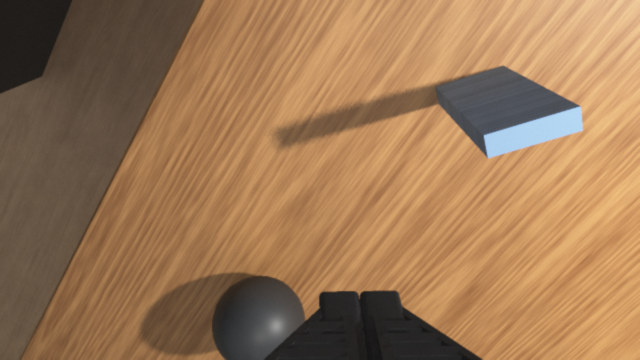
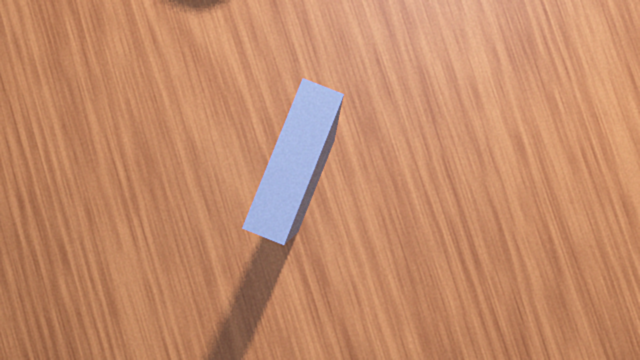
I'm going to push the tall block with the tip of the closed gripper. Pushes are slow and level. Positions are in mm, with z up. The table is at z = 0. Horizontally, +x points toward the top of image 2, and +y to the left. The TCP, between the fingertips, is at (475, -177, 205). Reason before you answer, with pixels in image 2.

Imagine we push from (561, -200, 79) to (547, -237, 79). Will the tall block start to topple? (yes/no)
Center of mass: (300, 173)
Path: (192, 121) to (316, 170)
The push is 79 mm up, and the edge of the base is 6 mm past the center of mass.
Tipping takes table friction over about 0.1, and most tables have more.
Answer: yes
